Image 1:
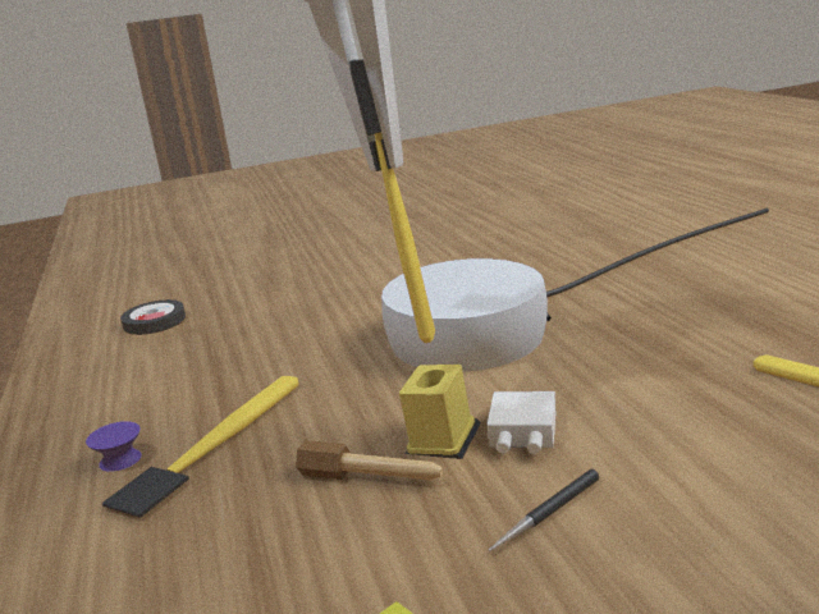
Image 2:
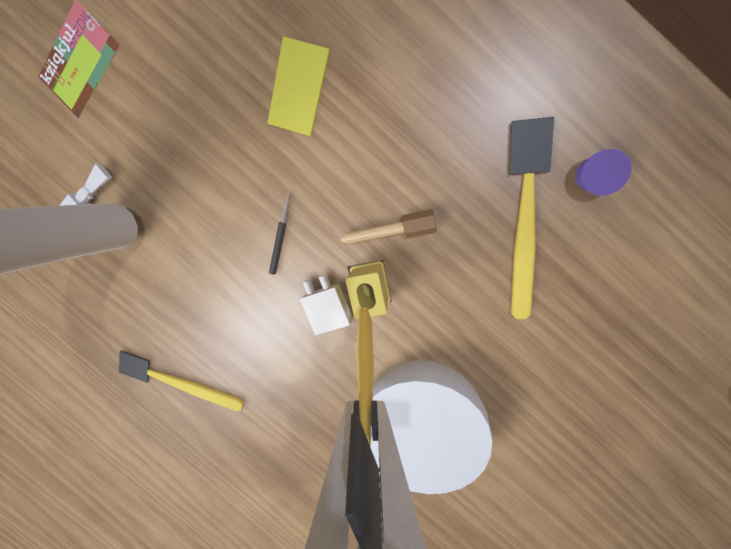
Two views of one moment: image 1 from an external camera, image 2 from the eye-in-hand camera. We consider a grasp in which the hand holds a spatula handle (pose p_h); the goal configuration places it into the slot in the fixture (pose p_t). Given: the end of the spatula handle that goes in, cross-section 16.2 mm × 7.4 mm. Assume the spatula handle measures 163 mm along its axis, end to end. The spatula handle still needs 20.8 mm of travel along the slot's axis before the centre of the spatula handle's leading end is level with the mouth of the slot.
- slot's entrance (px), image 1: (430, 378)
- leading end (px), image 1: (428, 340)
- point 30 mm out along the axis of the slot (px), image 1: (421, 332)
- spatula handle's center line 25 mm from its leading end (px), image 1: (419, 300)
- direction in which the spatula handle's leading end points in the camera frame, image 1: [0.23, 0.95, 0.23]
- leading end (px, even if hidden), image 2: (365, 314)
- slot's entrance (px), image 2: (366, 296)
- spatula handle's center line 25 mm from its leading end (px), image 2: (365, 329)
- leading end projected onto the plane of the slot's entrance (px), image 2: (368, 305)
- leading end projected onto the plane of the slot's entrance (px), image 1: (435, 372)
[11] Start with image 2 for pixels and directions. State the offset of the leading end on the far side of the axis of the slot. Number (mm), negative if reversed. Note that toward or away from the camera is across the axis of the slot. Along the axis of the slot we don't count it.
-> 7.1
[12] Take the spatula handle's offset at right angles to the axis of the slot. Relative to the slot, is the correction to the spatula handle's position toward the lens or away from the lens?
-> Toward the lens
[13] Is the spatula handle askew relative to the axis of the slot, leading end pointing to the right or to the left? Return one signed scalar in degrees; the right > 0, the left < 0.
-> -7
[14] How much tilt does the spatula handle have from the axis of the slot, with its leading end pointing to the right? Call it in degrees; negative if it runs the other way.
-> -7
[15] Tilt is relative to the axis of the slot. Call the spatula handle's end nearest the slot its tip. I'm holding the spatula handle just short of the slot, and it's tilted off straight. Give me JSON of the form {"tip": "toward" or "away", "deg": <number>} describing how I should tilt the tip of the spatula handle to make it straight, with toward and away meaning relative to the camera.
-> {"tip": "away", "deg": 2}
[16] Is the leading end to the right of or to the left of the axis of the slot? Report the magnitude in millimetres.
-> 4.1 mm right
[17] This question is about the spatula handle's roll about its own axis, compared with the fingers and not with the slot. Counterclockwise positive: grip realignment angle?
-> -17°
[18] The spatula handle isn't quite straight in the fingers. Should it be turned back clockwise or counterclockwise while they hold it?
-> It should be turned back clockwise, 17 degrees.
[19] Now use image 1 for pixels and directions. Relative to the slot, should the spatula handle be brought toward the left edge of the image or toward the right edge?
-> It should be brought toward the left edge.
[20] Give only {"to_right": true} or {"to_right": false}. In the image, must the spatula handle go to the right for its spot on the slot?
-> {"to_right": false}
